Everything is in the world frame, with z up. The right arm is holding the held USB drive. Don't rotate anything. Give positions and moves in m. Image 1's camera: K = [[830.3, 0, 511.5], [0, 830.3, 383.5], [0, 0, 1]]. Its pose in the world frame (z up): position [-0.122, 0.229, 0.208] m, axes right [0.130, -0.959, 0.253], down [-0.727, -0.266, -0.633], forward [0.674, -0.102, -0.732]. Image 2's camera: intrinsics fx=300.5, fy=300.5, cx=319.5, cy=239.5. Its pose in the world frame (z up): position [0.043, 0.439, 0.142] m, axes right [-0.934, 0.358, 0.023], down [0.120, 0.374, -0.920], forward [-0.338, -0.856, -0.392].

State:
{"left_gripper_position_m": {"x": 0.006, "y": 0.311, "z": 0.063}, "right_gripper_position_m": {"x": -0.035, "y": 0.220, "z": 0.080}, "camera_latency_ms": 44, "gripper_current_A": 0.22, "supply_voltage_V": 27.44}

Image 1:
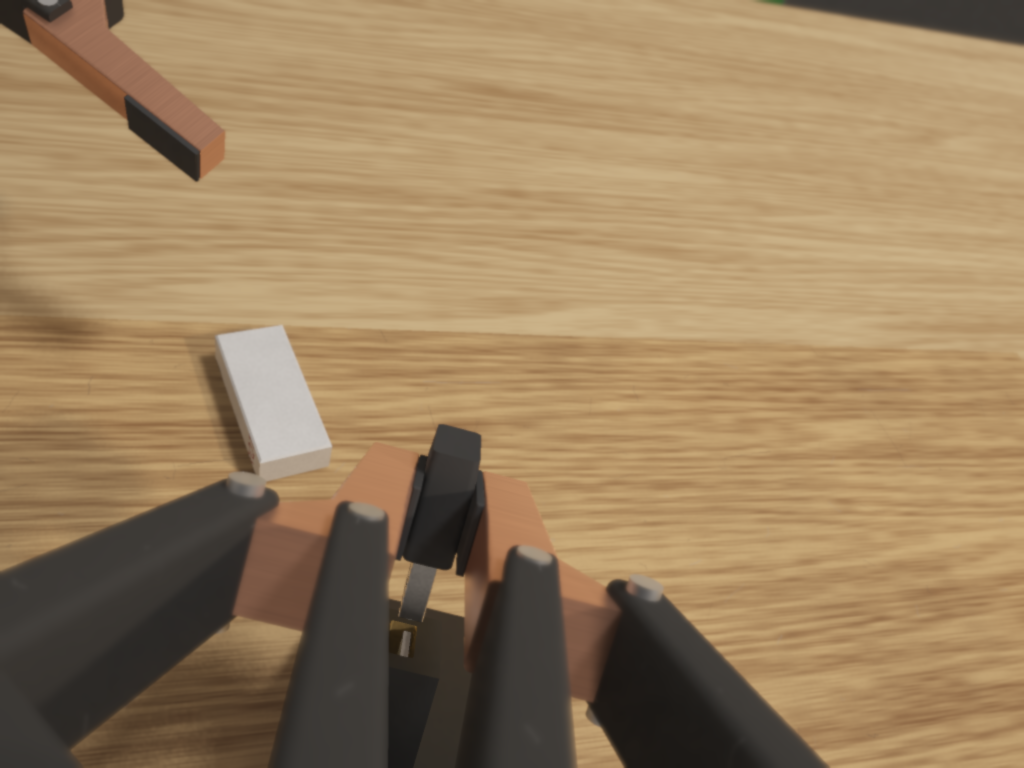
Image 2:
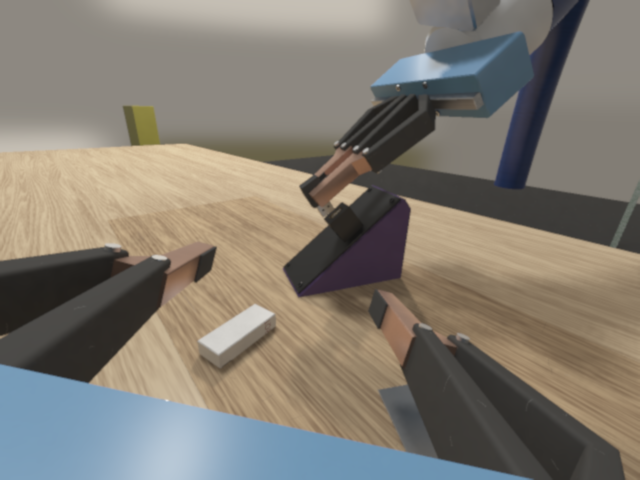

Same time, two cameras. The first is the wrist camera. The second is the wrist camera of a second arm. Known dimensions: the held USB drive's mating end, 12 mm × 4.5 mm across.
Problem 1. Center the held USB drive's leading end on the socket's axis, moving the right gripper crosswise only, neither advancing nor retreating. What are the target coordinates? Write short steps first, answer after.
Now at {"x": -0.035, "y": 0.220, "z": 0.080}
Move by {"x": -0.004, "y": 0.000, "z": 0.003}
x: -0.035 - 0.004 = -0.039
y: 0.220 + 0.000 = 0.220
z: 0.080 + 0.003 = 0.083
So: {"x": -0.039, "y": 0.220, "z": 0.083}
